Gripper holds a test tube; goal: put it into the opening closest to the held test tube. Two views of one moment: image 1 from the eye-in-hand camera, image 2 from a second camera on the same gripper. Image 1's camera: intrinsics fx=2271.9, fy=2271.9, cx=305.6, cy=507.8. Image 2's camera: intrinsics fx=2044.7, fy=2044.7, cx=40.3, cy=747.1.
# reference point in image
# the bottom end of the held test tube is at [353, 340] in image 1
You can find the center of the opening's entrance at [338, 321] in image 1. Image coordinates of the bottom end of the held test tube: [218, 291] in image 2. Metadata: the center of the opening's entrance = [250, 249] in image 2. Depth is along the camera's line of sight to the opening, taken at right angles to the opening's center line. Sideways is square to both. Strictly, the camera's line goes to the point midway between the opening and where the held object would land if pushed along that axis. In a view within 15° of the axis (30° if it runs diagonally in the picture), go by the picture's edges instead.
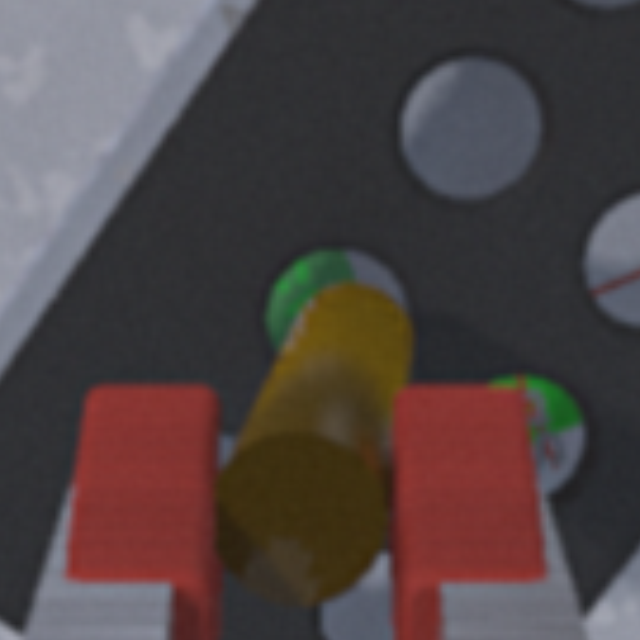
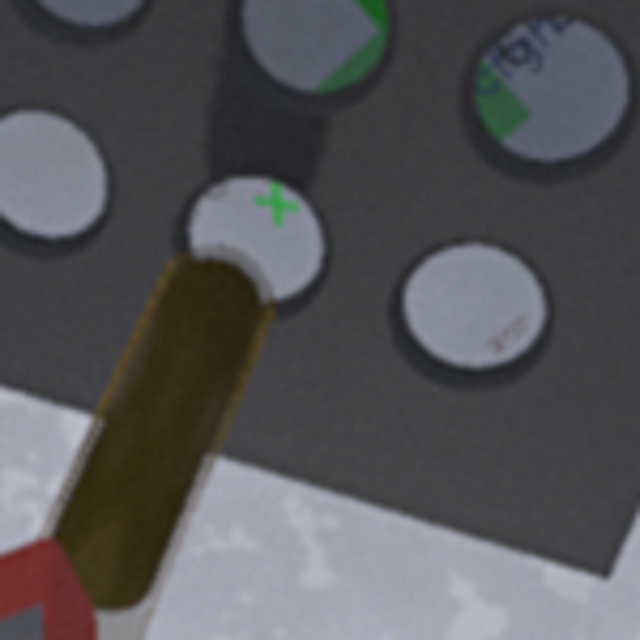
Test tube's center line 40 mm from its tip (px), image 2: [95, 574]
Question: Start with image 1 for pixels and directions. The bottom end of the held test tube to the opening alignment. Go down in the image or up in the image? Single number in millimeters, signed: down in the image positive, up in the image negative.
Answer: 1
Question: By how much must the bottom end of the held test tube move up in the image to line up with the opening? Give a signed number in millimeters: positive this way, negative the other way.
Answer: -1
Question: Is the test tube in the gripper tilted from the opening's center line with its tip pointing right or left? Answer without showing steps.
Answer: Right
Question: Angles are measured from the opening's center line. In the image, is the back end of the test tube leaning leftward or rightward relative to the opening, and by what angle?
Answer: Leftward, 7.1°
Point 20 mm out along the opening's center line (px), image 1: [354, 372]
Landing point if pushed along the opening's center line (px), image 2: [243, 244]
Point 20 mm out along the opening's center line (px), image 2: [202, 344]
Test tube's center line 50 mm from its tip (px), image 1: [318, 452]
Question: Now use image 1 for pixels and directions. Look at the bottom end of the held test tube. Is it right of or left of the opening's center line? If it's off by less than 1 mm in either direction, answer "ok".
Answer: ok
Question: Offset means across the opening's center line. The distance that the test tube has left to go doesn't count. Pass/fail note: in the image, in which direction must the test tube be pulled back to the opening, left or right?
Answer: Left
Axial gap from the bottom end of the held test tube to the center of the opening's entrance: 10 mm
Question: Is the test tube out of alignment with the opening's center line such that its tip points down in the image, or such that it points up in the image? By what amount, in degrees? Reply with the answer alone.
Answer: Down, 4.3°
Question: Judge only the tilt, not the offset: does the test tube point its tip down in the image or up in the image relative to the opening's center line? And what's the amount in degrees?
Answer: Down, 4.3°
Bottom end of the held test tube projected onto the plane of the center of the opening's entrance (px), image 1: [345, 315]
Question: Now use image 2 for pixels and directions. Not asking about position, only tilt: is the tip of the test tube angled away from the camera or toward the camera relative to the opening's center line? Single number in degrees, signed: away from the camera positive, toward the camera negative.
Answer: -8.0
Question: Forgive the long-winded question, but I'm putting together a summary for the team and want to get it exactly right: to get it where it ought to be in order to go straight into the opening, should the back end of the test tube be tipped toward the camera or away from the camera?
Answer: Toward
